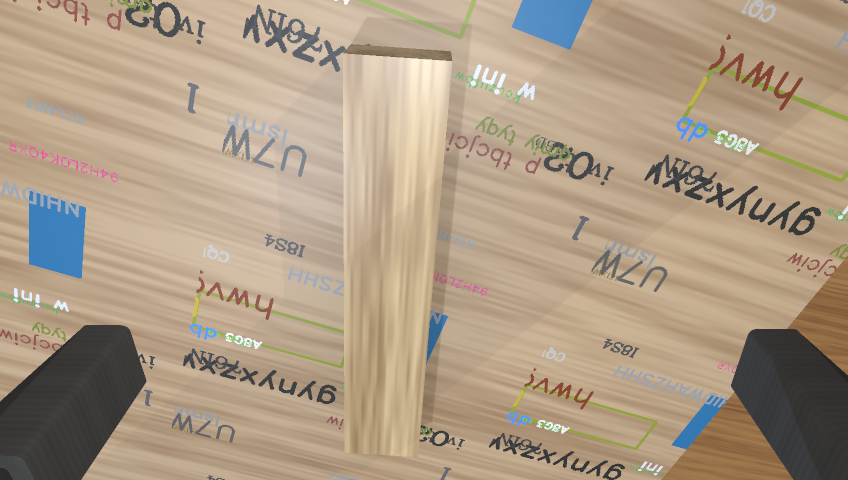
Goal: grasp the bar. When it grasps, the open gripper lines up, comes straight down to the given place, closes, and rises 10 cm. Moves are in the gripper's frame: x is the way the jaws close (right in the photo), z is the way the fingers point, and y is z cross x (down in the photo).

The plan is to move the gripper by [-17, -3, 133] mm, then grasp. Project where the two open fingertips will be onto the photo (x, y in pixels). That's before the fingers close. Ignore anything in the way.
[262, 115] and [522, 114]

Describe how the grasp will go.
The fingers miss it, and close on air.
